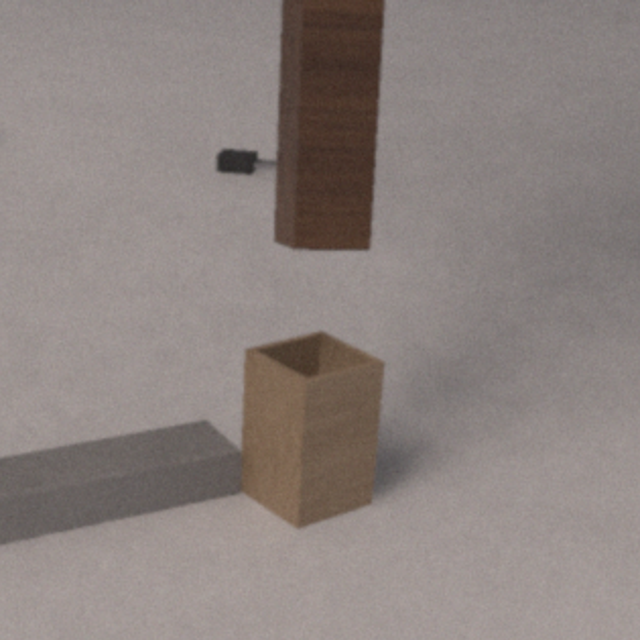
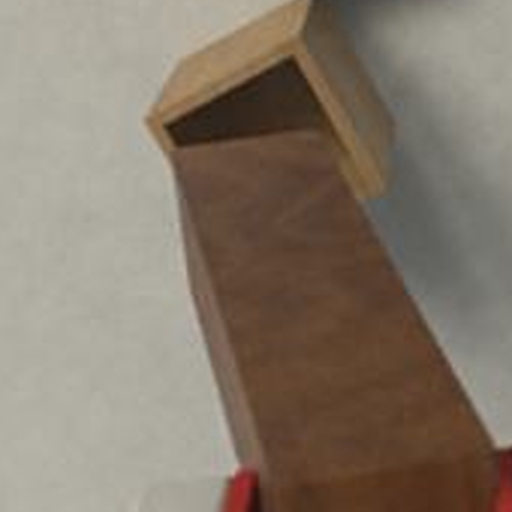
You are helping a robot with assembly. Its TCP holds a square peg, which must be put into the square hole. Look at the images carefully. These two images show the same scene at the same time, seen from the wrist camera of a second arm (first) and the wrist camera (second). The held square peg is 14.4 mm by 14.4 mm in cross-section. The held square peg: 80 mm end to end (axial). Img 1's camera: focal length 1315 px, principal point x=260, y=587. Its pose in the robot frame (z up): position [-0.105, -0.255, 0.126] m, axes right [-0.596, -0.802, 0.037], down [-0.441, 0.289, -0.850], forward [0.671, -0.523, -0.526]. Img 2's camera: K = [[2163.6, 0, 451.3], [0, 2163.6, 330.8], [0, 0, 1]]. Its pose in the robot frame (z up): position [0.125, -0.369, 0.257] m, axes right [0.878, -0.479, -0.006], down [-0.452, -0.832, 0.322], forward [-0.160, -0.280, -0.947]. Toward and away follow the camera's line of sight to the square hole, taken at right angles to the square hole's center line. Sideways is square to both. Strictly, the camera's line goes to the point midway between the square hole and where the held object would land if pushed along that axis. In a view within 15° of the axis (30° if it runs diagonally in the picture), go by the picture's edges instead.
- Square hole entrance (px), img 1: x=314, y=355
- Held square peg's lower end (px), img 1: x=321, y=246
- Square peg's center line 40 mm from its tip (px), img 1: x=332, y=10
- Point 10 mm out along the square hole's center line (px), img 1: x=317, y=305
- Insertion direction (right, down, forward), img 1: [-0.04, 0.85, 0.53]
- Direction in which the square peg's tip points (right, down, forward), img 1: [-0.03, 0.94, 0.34]
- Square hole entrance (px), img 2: x=265, y=155
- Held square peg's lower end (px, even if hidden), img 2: x=252, y=208
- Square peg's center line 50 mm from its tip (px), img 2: x=327, y=394
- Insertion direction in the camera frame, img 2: [0.01, -0.32, 0.95]
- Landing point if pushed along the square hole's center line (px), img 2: x=270, y=155
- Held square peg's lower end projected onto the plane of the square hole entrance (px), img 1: x=314, y=354

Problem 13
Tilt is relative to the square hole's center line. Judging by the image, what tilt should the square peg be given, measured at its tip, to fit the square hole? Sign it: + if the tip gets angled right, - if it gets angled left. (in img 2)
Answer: 11.7°

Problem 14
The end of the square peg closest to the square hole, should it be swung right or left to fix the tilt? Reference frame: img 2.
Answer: It should be swung right.

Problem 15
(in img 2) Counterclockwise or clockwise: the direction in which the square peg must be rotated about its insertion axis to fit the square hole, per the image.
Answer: counterclockwise

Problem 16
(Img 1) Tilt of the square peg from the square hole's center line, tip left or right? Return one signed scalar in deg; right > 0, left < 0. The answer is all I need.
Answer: 0.9
